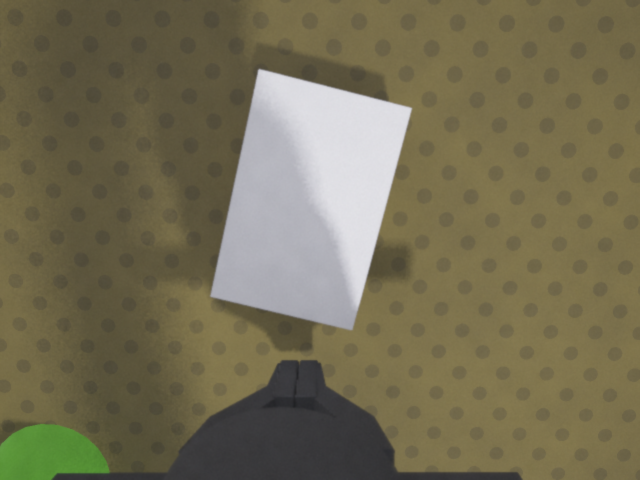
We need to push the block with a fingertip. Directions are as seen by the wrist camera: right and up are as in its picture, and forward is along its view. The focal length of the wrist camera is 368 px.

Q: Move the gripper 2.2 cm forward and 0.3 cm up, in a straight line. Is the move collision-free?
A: Yes.

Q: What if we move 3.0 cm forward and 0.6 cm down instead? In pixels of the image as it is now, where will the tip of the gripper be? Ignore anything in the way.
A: (302, 375)

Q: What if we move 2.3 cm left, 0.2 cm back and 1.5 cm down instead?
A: (245, 422)

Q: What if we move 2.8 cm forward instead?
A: (302, 364)

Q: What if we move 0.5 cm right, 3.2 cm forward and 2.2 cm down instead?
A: (311, 404)

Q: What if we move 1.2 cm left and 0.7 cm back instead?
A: (270, 392)

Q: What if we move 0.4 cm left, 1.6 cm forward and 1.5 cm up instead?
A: (293, 342)
